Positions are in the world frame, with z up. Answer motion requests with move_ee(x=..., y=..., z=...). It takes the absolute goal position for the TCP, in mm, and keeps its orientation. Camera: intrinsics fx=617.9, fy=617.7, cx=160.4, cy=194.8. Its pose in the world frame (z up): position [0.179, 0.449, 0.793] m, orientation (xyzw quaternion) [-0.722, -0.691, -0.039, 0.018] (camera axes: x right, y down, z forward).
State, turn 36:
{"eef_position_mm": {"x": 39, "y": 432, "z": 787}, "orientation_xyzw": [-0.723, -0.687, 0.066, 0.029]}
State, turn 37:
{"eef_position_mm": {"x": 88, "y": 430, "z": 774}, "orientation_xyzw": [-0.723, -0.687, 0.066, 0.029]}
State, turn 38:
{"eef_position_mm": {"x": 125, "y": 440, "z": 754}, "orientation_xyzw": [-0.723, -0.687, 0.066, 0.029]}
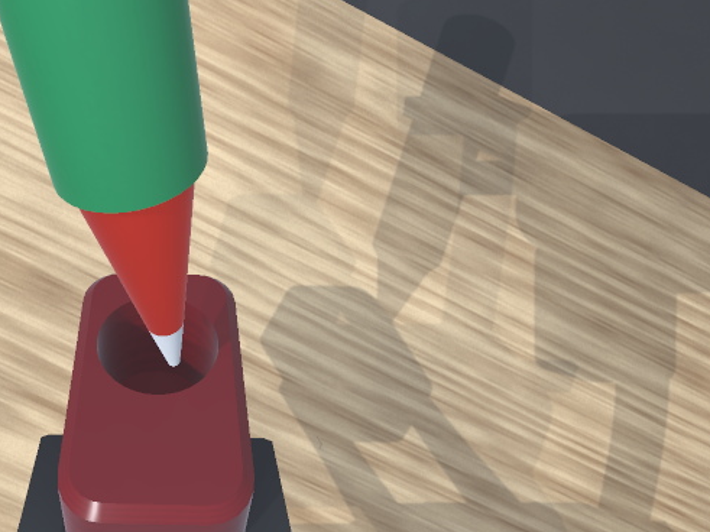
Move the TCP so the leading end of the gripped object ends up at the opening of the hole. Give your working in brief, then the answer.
Now at {"x": 125, "y": 440, "z": 754}
Move by {"x": 0, "y": -2, "z": -10}
x: 125 + 0 = 125
y: 440 - 2 = 438
z: 754 - 10 = 744
Final answer: move_ee(x=125, y=438, z=744)
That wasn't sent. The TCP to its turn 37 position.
move_ee(x=88, y=430, z=774)
